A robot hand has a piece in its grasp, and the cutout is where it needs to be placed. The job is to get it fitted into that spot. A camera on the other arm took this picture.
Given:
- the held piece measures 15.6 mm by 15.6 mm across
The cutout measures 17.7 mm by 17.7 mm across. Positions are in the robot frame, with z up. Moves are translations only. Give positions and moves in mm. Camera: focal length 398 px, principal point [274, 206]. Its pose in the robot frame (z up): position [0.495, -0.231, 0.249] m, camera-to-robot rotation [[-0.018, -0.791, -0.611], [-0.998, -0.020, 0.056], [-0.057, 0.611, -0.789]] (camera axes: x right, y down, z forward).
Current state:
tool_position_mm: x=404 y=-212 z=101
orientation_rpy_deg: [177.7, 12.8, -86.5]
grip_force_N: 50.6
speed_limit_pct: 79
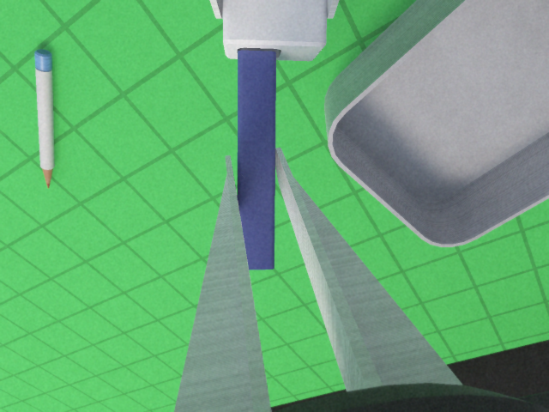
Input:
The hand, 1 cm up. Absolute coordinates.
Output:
x=404 y=-212 z=111
